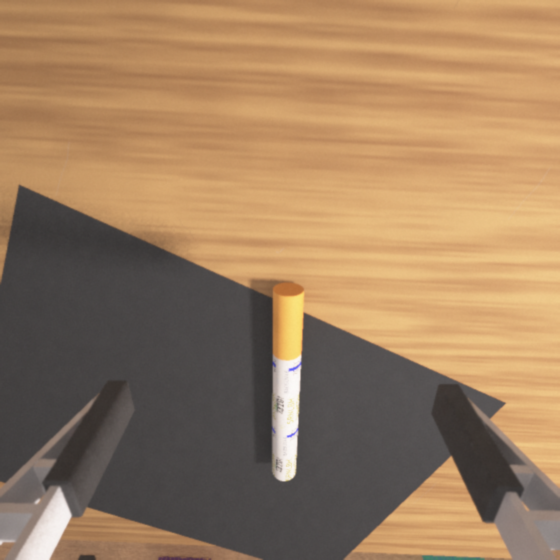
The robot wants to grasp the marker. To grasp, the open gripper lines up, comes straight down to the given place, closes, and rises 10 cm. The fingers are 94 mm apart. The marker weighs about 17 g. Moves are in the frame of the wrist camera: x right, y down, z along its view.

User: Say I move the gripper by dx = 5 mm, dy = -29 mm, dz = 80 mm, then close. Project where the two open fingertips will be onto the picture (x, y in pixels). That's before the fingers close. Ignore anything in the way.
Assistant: (202, 293) and (379, 294)

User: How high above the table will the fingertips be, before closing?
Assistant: 5 mm

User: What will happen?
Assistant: It's held firmly, and lifts cleanly.
